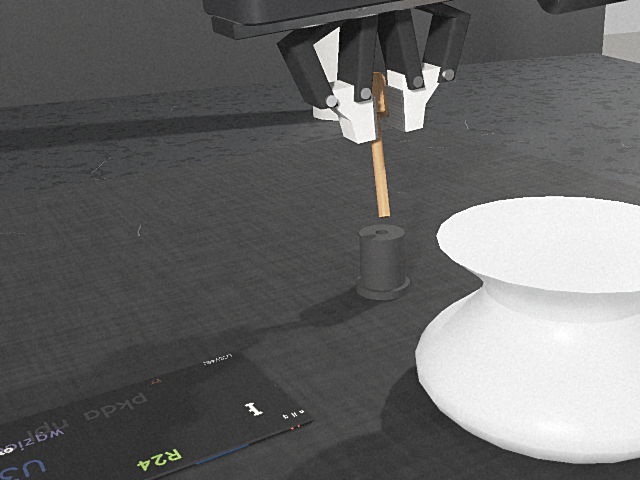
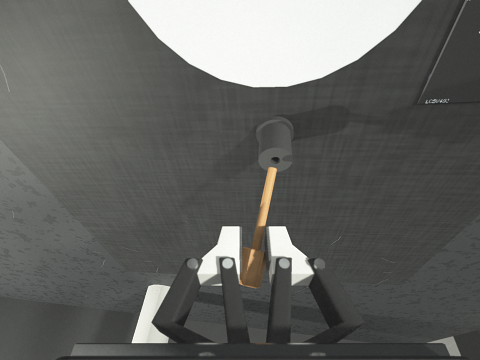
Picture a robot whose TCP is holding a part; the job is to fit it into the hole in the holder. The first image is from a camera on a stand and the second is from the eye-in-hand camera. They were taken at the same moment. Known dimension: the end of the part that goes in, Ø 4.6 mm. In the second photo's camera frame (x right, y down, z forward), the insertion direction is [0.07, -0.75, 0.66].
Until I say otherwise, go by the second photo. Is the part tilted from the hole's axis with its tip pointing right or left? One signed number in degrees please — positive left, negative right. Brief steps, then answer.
Tip at (272, 168)
50 mm back along its center line: (252, 262)
If it were straight, that would be at (273, 255)
The difference has a component of 23.3 px left
At about 2.19 px/mm, that's 23.3 / 2.19 = 10.6 mm
Its tail end leans asin(10.6 / 50) = 12° that way, so its tip points right
So: -12
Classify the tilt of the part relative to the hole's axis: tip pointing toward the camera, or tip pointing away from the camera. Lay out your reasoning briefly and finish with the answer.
If it were straight, the part would be seen about 46° from end-on
It's seen about 74° from end-on
Its tail end leans 74 - 46 = 28° away from the camera, so its tip points toward the camera
So: toward
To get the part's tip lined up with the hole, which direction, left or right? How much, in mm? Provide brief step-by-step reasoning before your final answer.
Tip at (272, 168), hole at (275, 160)
Gap along the axis ≈ 6.3 mm
Pushed straight in, it lands at (272, 160)
Its miss has a component of 2.7 px left
Scale that way ≈ 1.82 px/mm
Offset = 2.7 / 1.82 = 1.5 mm
So: right, 1.5 mm
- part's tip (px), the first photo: (384, 217)
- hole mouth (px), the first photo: (381, 232)
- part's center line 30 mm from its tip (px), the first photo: (377, 146)
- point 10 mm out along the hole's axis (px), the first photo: (381, 209)
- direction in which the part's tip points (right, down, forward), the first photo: [0.09, 0.98, -0.15]
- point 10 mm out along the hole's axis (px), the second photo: (275, 173)
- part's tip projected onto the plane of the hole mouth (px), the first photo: (384, 231)
